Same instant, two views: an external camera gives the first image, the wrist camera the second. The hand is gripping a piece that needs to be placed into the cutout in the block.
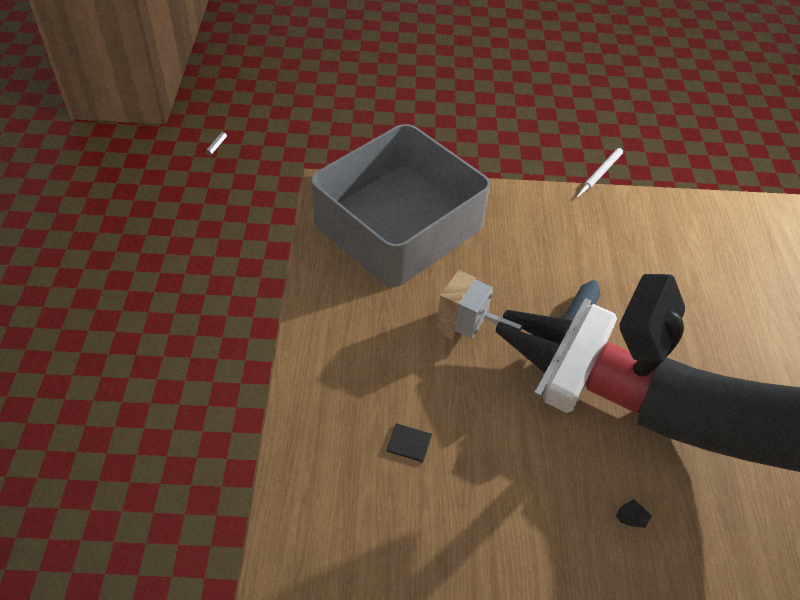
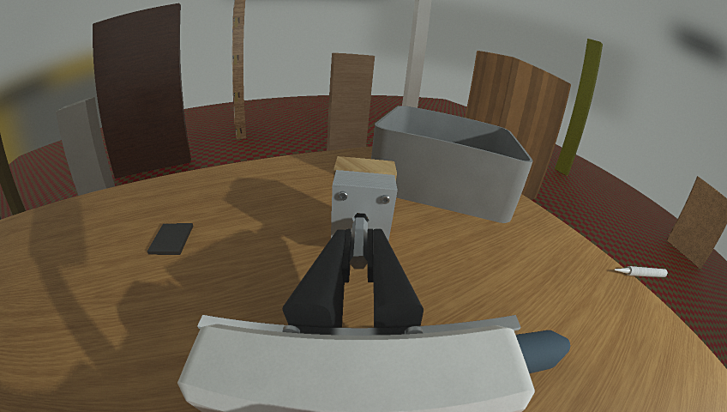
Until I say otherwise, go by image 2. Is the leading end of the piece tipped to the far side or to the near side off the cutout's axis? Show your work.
Leading end at (360, 223)
30 mm back along its center line: (358, 258)
If it were straight, that would be at (358, 264)
The difference has a component of 5.4 px to the near side
At about 1.72 px/mm, that's 5.4 / 1.72 = 3.1 mm
Its tail end leans asin(3.1 / 30) = 6° that way, so its leading end points to the far side
Final answer: far side

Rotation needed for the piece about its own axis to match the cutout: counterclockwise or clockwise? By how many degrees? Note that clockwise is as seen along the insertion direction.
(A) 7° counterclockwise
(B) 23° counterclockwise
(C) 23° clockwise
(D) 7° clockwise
D

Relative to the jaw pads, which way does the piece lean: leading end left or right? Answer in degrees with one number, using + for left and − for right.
1
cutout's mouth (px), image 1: (482, 314)
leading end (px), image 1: (485, 315)
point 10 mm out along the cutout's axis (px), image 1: (492, 318)
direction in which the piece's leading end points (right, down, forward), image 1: [-0.86, -0.35, 0.37]
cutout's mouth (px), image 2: (360, 219)
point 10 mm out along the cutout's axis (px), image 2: (359, 231)
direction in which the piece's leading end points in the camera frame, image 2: [0.01, -0.43, 0.90]
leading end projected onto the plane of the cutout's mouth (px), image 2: (360, 219)
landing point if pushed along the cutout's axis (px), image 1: (482, 314)

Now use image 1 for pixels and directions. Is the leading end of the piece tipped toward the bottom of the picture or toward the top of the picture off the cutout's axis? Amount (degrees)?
4° down

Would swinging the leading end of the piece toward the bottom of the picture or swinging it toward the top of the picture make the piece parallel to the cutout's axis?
up
